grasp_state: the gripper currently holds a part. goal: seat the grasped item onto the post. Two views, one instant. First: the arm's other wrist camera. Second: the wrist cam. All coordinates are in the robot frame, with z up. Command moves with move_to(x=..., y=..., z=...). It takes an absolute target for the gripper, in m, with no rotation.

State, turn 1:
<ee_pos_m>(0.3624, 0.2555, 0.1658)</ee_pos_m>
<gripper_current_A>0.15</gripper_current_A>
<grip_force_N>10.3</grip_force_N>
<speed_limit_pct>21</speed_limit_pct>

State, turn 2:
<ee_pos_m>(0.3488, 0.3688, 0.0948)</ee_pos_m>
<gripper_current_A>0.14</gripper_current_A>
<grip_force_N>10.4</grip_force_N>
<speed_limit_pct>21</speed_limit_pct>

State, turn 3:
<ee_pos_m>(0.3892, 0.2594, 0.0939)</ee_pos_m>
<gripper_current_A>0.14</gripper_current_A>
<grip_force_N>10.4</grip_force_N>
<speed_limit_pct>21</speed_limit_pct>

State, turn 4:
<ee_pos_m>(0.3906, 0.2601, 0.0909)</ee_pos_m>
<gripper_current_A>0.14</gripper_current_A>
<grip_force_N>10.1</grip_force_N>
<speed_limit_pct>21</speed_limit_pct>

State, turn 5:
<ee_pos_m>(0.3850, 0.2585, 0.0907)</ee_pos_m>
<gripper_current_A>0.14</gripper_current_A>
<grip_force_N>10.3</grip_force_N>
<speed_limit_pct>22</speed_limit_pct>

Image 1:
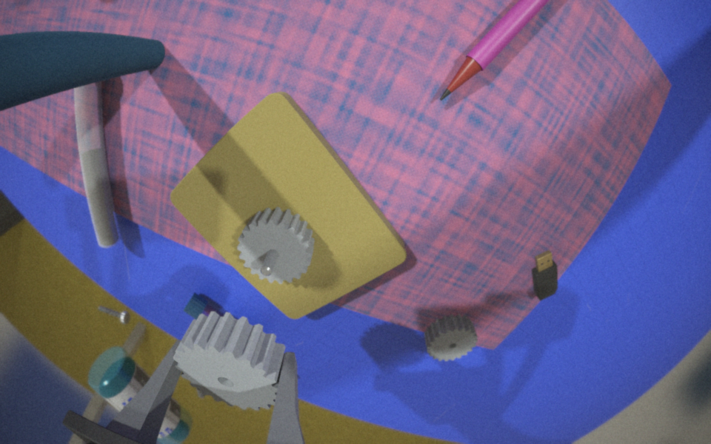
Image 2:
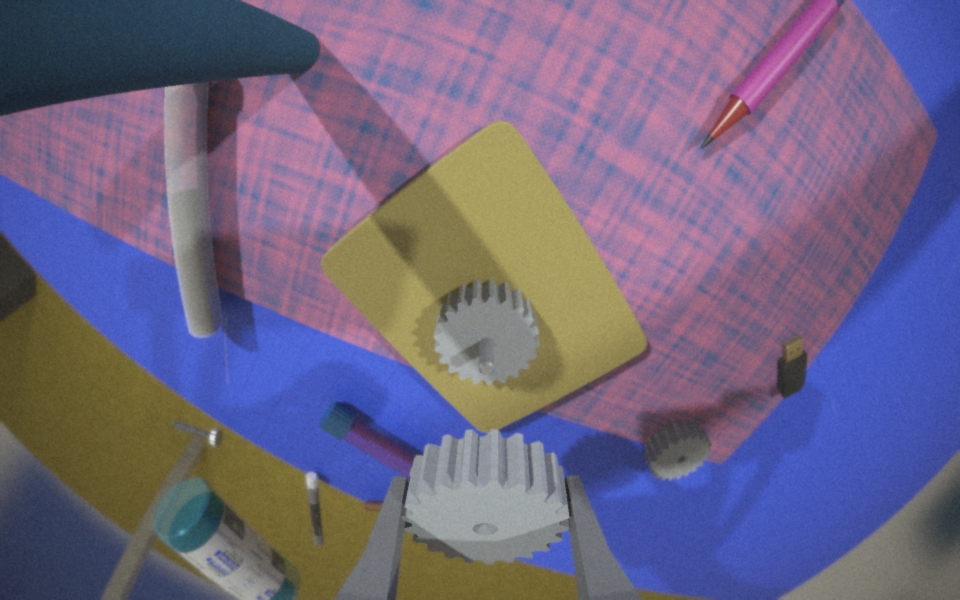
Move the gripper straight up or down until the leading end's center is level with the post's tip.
move_to(x=0.3850, y=0.2585, z=0.0460)

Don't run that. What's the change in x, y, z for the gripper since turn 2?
(0.0362, -0.1103, -0.0041)

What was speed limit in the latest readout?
22%

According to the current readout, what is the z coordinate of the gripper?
0.0907 m
